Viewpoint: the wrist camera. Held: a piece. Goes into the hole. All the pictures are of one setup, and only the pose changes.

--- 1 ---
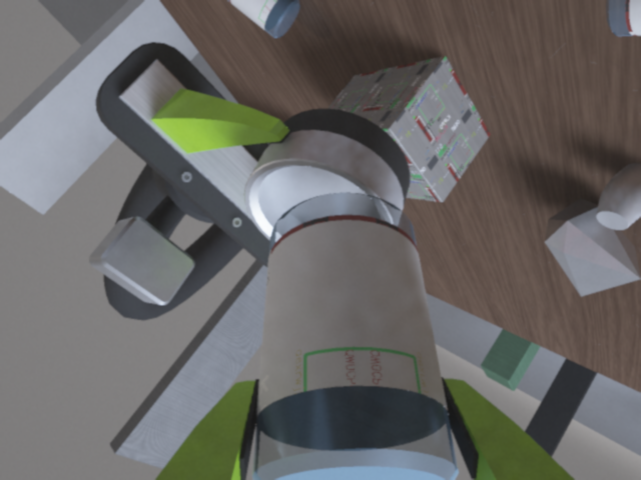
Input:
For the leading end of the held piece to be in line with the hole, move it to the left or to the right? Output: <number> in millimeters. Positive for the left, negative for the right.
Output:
+8.4

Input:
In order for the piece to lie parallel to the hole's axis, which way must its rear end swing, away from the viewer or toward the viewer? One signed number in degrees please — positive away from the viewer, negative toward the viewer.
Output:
+6.3

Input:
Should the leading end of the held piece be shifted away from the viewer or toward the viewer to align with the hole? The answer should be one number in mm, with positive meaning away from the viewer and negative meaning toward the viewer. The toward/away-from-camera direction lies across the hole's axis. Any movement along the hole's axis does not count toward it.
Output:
+17.0
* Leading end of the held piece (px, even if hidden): [341, 237]
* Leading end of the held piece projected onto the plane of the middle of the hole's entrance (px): [357, 197]
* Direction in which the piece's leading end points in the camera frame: [-0.01, -0.77, 0.64]

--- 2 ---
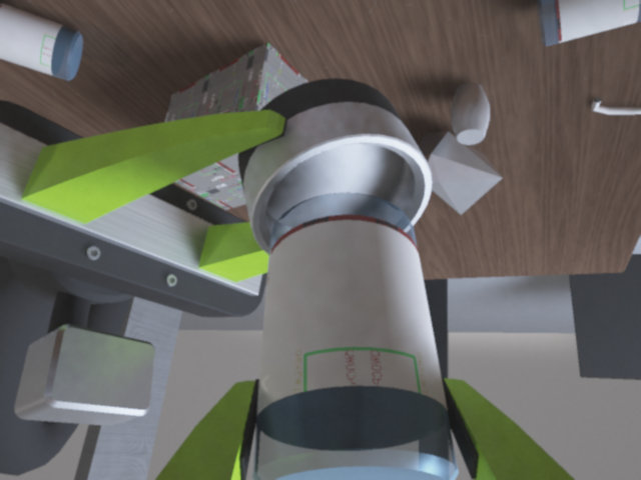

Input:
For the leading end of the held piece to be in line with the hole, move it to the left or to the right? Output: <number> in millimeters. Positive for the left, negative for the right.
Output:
-3.0

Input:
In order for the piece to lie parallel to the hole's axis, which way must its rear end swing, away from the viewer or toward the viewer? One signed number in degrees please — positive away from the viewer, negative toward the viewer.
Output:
+3.9

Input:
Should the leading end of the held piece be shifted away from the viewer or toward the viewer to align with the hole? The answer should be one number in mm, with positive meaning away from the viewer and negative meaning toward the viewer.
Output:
-3.3
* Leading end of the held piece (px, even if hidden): [341, 237]
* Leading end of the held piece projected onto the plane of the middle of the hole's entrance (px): [336, 223]
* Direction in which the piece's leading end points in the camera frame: [-0.01, -0.77, 0.64]

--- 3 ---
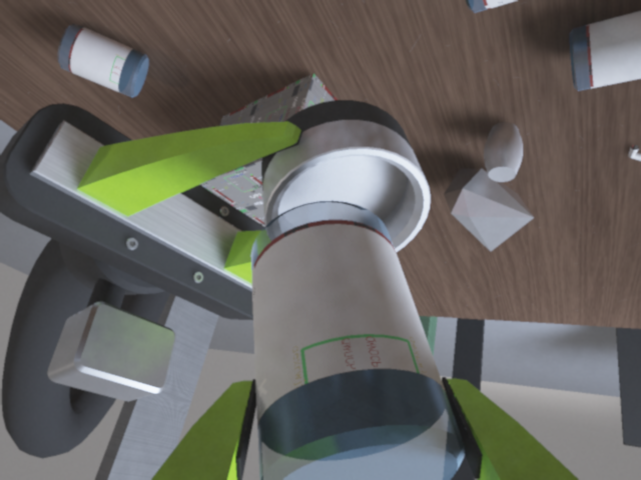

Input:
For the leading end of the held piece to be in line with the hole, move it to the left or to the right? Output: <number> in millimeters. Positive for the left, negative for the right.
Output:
-9.4

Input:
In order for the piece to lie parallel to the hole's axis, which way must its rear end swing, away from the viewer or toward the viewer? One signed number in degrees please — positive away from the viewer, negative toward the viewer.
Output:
+2.7

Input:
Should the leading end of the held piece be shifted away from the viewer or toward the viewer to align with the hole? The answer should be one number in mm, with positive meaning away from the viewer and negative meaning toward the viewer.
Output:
+3.4
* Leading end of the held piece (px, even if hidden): [320, 250]
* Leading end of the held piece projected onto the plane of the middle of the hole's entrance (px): [314, 215]
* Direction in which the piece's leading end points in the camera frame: [-0.13, -0.68, 0.72]

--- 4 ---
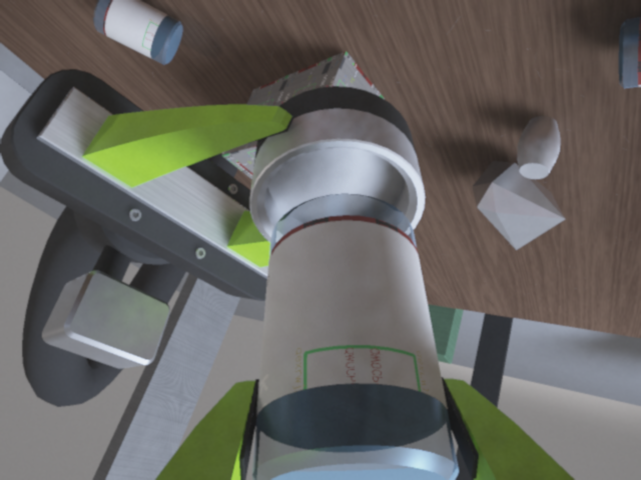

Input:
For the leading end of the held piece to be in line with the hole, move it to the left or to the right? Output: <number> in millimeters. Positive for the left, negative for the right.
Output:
+0.9

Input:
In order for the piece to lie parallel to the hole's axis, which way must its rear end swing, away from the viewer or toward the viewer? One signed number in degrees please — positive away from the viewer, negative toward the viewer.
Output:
0.0

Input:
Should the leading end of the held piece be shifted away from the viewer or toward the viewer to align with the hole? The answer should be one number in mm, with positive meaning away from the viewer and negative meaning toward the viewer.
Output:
+1.1
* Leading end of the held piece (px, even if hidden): [341, 239]
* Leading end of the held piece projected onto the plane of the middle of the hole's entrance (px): [340, 207]
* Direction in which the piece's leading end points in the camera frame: [-0.01, -0.76, 0.65]

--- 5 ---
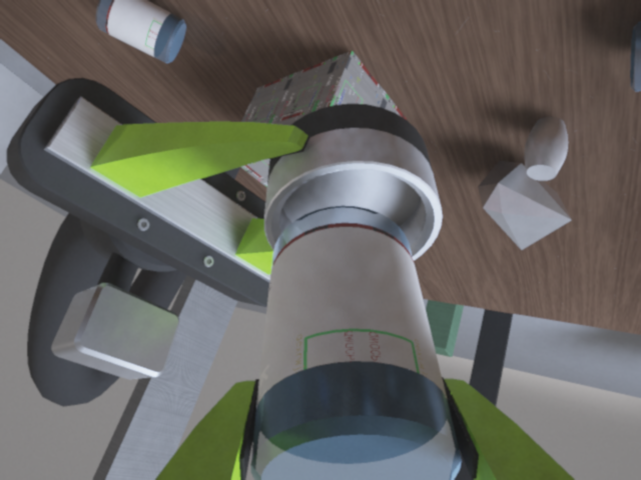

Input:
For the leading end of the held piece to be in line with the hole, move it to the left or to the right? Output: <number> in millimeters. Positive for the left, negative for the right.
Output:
-3.5

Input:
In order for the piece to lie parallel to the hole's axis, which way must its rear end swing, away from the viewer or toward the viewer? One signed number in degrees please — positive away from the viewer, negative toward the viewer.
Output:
+10.8

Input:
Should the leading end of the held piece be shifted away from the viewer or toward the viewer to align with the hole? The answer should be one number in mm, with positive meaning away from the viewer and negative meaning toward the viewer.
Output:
-3.0
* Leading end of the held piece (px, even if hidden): [341, 256]
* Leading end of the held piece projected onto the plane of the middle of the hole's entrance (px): [340, 237]
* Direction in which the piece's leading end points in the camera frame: [-0.01, -0.63, 0.77]

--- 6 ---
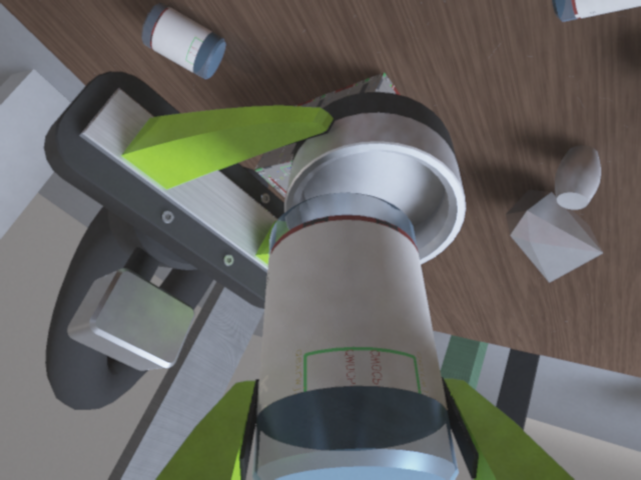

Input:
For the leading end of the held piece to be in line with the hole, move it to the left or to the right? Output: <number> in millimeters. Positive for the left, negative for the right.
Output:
-8.1

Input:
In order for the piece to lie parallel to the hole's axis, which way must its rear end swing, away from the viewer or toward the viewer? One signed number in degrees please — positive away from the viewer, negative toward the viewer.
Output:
-4.3

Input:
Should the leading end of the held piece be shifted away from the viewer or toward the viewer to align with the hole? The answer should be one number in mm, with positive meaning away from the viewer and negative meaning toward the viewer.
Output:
+0.5
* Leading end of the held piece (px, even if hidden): [341, 237]
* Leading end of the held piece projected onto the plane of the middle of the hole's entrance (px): [342, 215]
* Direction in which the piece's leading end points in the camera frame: [-0.01, -0.77, 0.64]

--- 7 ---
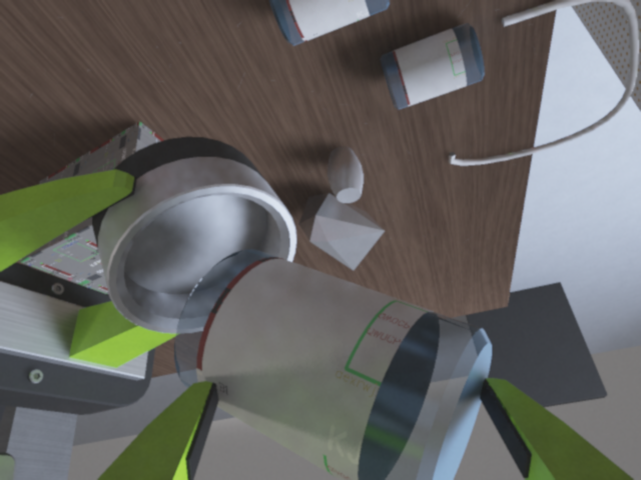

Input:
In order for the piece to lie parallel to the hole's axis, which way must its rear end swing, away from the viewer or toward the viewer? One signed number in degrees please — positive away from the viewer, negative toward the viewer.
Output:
+4.7

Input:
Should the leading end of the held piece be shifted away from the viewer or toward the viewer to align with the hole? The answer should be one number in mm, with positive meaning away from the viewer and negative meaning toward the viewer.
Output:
-7.1
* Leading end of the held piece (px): [227, 318]
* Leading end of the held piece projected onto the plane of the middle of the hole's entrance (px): [213, 286]
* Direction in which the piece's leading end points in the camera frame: [-0.83, -0.26, 0.49]
